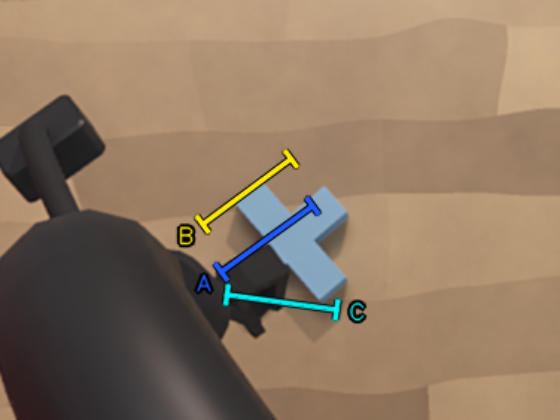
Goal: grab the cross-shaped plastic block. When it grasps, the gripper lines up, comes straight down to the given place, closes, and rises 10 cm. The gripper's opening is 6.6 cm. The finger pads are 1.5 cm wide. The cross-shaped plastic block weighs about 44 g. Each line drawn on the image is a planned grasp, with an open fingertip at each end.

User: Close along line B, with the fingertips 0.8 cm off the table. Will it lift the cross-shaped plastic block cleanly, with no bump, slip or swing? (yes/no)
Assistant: yes
